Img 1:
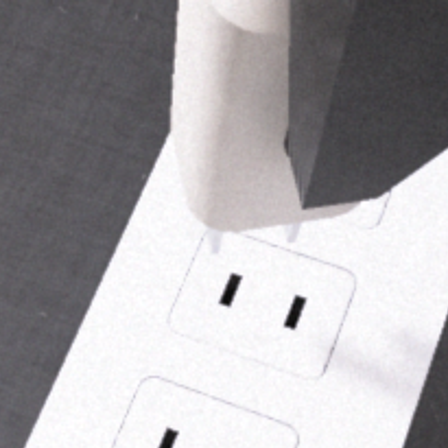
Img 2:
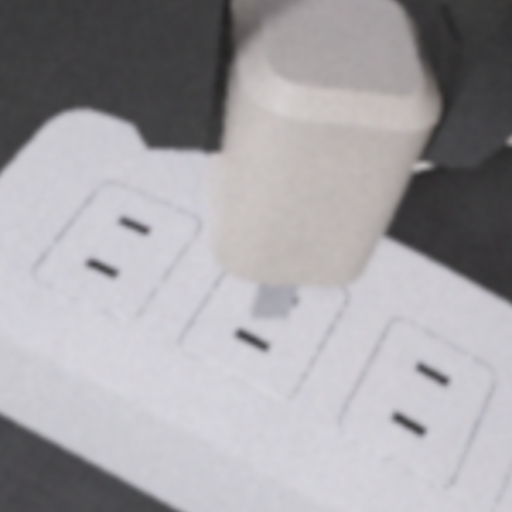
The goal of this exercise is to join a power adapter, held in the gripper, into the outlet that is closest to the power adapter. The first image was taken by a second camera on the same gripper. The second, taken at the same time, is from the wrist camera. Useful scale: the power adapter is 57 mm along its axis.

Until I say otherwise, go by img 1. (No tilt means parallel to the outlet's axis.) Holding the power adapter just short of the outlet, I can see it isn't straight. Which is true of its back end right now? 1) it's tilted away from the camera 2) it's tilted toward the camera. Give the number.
2

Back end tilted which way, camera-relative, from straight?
Toward the camera.

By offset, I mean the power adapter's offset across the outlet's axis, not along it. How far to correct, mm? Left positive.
-5.6 mm

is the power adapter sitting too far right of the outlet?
no

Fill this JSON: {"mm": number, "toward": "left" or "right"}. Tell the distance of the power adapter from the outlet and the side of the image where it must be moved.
{"mm": 5.6, "toward": "right"}

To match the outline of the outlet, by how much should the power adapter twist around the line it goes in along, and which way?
Clockwise, 31°.
